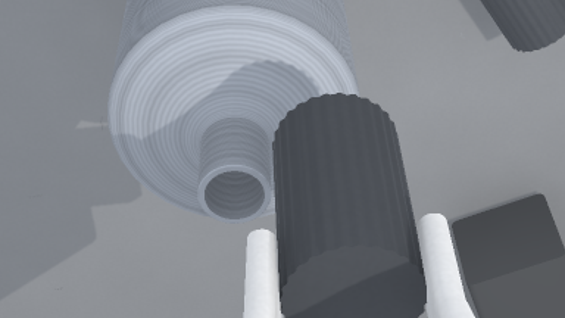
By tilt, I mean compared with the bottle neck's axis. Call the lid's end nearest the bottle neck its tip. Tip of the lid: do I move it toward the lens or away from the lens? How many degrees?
Away from the lens, 3°

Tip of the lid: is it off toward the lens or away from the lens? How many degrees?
Toward the lens, 3°

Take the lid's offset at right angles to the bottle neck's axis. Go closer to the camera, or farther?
Farther.

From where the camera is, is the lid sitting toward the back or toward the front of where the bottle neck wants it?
front

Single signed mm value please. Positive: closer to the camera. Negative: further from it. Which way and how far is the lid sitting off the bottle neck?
10.9

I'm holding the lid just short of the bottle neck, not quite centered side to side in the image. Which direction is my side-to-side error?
Rightward.
